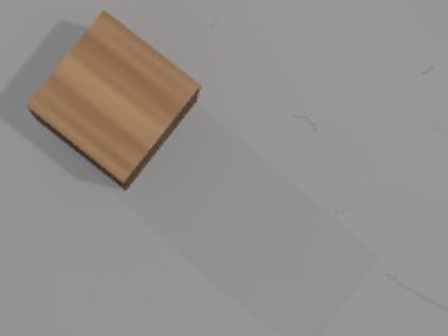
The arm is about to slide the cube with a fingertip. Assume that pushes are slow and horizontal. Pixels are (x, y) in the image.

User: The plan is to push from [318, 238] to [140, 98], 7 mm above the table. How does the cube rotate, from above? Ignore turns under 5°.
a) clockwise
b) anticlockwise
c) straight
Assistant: b
